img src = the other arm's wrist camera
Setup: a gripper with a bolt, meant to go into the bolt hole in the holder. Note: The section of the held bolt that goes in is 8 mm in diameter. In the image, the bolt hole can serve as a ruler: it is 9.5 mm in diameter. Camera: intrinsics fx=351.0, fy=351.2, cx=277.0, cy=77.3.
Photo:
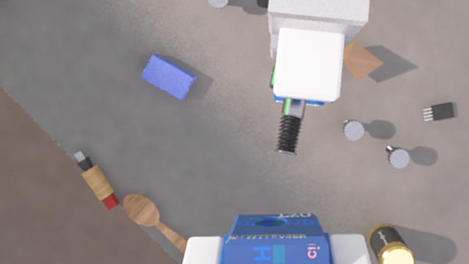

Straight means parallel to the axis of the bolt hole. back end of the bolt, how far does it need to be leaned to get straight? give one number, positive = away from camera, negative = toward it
-7°
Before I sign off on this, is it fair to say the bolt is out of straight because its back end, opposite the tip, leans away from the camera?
Yes
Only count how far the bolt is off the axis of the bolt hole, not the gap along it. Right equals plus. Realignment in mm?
-6 mm
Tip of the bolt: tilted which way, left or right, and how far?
11° to the left
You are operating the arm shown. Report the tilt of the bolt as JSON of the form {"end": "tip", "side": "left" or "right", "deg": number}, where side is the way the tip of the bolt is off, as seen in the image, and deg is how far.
{"end": "tip", "side": "left", "deg": 11}
